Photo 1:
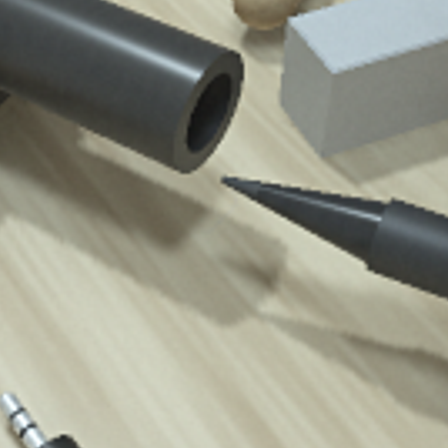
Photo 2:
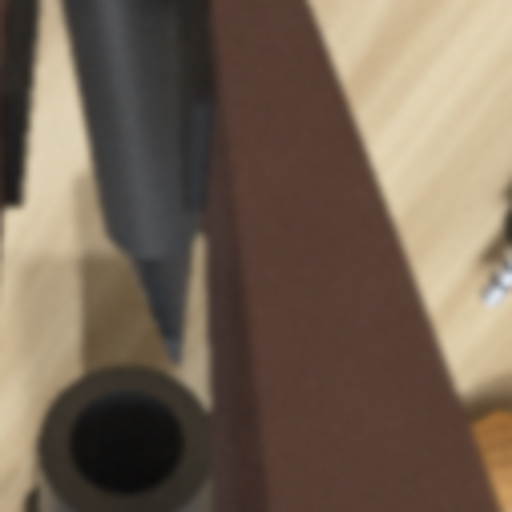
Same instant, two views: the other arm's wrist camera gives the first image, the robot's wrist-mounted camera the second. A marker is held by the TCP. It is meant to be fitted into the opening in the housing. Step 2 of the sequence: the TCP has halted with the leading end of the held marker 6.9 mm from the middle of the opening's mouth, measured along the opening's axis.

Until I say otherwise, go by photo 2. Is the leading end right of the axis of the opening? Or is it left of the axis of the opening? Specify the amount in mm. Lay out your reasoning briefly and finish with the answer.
Leading end at (177, 361), opening at (126, 441)
Gap along the axis ≈ 6.9 mm
Pushed straight in, it lands at (176, 394)
Its miss has a component of 50.4 px right
Scale that way ≈ 7.67 px/mm
Offset = 50.4 / 7.67 = 6.6 mm
Final answer: right, 6.6 mm

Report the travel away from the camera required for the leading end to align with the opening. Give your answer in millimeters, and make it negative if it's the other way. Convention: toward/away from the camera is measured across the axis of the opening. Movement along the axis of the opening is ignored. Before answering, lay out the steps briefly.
Photo 2: leading end at (177, 361), opening at (126, 441)
Photo 1: leading end at (222, 179), opening at (209, 113)
Let g be the gap along the axis, d the offset away from photo 2's camera, and s the offset to the right in photo 2
s ≈ 6.6 mm
In photo 2 it looks 9.4 mm out along the axis: 0.56 g + 0.83 d - 0.03 s = 9.4
In photo 1 it looks 6.6 mm out along the axis: 0.93 g + 0.26 d - 0.25 s = 6.6
Solving: g = 6.9 mm, d = 6.9 mm
Final answer: -6.9

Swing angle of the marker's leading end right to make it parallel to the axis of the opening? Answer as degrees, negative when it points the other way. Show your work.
Leading end at (177, 361)
50 mm back along its center line: (132, 78)
If it were straight, that would be at (181, 71)
The difference has a component of 49.3 px left
At about 9.15 px/mm, that's 49.3 / 9.15 = 5.4 mm
Its back end leans asin(5.4 / 50) = 6° that way, so its leading end points right
Final answer: -6

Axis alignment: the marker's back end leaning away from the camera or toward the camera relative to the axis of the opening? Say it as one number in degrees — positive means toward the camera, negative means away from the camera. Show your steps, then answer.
If it were straight, the marker would be seen about 37° from end-on
It's seen about 36° from end-on
Its back end leans 37 - 36 = 1° toward the camera, so its leading end points away from the camera
Final answer: +1
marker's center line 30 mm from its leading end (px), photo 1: (393, 238)
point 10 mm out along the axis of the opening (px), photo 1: (260, 135)
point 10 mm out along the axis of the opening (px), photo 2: (125, 392)
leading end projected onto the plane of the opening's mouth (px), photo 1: (188, 163)
